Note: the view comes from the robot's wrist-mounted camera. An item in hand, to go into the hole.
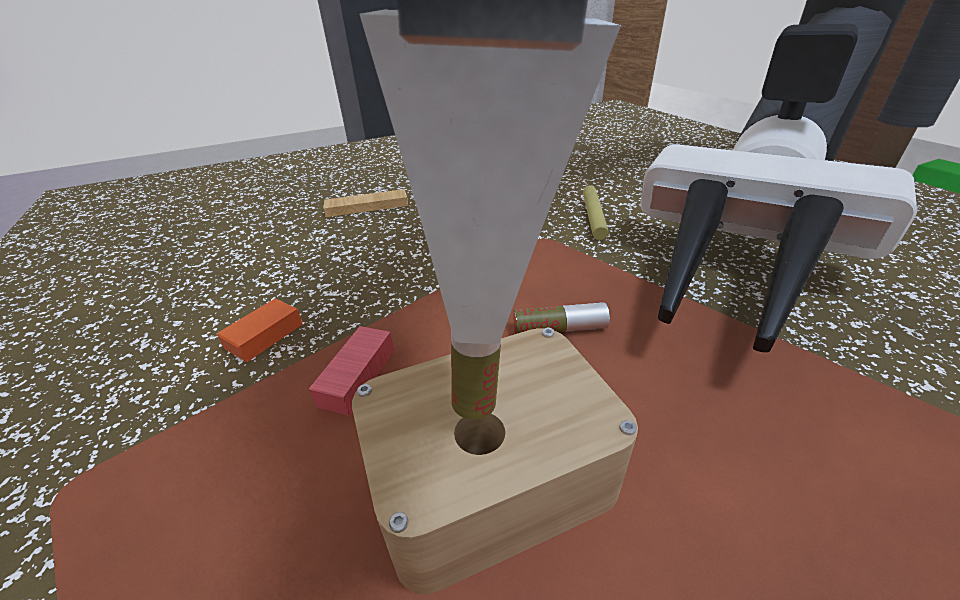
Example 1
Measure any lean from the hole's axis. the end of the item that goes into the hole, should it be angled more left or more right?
right
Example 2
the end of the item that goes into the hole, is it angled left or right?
left
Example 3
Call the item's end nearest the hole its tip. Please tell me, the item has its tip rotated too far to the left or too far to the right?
Too far to the left.
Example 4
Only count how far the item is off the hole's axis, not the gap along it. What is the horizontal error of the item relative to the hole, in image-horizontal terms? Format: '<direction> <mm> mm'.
left 1.4 mm
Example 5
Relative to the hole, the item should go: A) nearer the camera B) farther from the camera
A
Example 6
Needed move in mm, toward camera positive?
5.1 mm
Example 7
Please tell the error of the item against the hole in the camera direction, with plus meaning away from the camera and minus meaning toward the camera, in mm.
+5.1 mm
